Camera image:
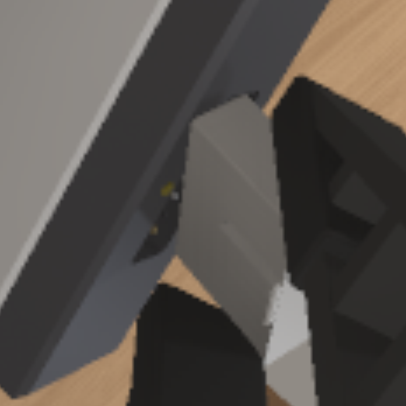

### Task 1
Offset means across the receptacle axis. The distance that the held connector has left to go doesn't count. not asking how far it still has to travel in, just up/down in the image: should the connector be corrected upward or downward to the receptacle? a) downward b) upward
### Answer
a
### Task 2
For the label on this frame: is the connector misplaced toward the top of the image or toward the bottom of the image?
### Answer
Top
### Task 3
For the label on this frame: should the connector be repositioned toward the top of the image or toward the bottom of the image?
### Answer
Bottom
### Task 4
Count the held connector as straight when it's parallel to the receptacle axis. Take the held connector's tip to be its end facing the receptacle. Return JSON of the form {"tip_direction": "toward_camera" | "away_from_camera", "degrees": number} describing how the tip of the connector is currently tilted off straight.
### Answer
{"tip_direction": "away_from_camera", "degrees": 10}
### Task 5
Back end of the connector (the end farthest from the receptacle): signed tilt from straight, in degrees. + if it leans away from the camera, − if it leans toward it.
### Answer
-10°
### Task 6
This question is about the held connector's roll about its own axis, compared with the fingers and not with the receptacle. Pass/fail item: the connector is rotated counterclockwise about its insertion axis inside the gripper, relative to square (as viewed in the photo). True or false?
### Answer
True
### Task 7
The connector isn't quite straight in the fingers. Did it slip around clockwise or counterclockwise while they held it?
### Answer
It slipped around counterclockwise, 32 degrees.
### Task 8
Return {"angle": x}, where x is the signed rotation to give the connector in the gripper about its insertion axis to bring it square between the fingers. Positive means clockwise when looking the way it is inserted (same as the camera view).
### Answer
{"angle": 32}
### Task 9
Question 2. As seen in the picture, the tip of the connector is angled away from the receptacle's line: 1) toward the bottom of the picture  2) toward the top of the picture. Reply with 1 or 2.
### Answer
2
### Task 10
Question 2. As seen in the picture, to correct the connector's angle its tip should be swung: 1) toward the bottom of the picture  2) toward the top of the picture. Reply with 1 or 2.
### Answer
1
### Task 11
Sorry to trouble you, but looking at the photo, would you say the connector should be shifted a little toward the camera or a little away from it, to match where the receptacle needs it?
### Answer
away
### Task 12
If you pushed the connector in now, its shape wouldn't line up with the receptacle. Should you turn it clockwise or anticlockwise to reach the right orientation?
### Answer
Turn it clockwise.
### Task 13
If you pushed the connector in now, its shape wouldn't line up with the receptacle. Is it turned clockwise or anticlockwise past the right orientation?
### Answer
It's turned anticlockwise past it.
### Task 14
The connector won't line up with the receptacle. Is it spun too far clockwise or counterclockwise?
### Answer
It's spun 32° too far counterclockwise.
